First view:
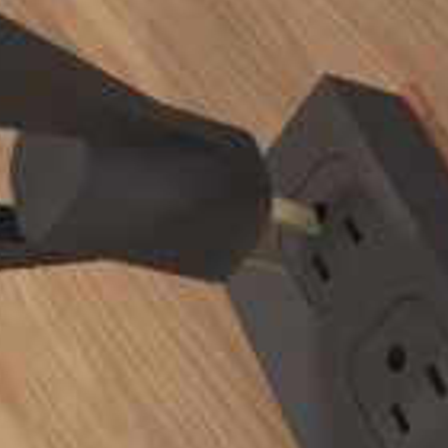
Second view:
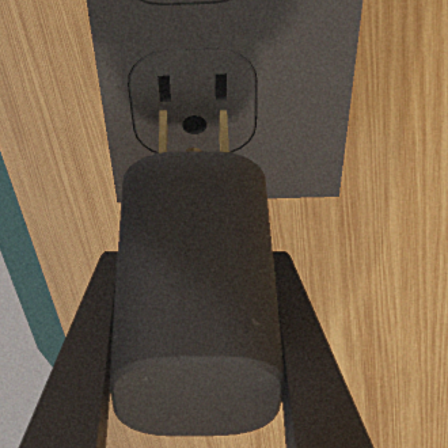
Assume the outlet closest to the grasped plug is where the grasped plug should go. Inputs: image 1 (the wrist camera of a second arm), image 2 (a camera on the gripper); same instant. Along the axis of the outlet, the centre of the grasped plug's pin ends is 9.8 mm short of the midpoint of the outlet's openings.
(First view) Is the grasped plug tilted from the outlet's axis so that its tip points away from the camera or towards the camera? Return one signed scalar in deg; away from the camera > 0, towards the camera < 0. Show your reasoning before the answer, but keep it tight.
If it were straight, the grasped plug would be seen about 50° from end-on
It's seen about 55° from end-on
Its tail end leans 55 - 50 = 5° away from the camera, so its tip points towards the camera
Answer: -5
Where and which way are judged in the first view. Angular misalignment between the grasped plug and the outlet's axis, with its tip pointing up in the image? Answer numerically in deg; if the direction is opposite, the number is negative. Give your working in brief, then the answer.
Tip at [294, 224]
50 mm back along its center line: [92, 169]
If it were straight, that would be at [99, 188]
The difference has a component of 17.6 px up in the image
At about 5.14 px/mm, that's 17.6 / 5.14 = 3.4 mm
Its tail end leans asin(3.4 / 50) = 4° that way, so its tip points down in the image
Answer: -4
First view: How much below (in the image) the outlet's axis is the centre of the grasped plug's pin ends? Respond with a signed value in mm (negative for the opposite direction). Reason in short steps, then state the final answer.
Tip at [294, 224], outlet at [327, 232]
Gap along the axis ≈ 9.8 mm
Pushed straight in, it lands at [327, 230]
Its miss has a component of 1.8 px up in the image
Scale that way ≈ 4.43 px/mm
Offset = 1.8 / 4.43 = 0.4 mm
Answer: -0.4
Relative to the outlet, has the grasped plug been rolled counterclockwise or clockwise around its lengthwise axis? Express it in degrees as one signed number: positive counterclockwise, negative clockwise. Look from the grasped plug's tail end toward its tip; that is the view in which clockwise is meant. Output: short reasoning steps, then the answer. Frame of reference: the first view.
Across its tip, its midline runs from [277, 245] to [312, 203]
Matched to the outlet, that would run from [277, 246] to [312, 202]
So it's rolled about 2° clockwise
Answer: -2
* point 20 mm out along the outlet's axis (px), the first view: [259, 219]
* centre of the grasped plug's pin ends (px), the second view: [193, 135]
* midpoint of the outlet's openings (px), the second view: [193, 105]
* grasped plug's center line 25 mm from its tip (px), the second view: [194, 229]
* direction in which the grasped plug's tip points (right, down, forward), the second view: [-0.01, -0.74, 0.67]
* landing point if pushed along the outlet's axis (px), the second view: [193, 107]
